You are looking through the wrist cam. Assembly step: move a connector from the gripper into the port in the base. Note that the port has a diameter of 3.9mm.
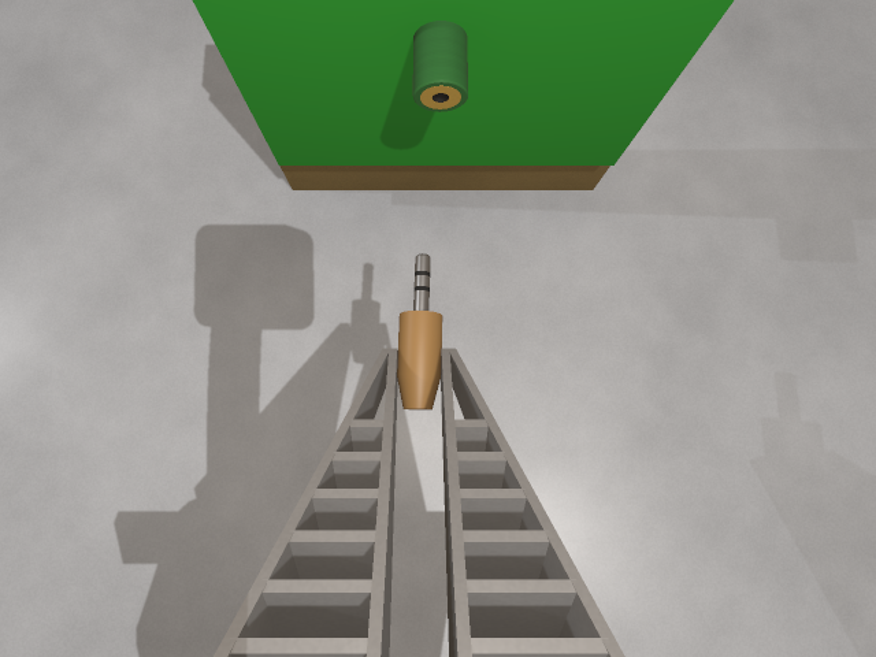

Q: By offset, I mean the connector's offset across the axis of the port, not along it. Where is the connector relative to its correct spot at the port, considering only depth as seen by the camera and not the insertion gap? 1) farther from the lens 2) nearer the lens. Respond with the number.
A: 1
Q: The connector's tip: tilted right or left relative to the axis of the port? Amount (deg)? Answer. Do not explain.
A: right, 2°
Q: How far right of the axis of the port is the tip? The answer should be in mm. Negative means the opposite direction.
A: -4.2
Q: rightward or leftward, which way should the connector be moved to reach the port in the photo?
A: rightward
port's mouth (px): [440, 97]
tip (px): [423, 255]
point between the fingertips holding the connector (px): [419, 360]
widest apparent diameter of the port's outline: 17 px
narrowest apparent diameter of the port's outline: 10 px
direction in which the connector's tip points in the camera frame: [0.03, -0.98, 0.22]
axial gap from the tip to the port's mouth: 35.2 mm
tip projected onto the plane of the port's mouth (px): [422, 114]
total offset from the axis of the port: 8.1 mm
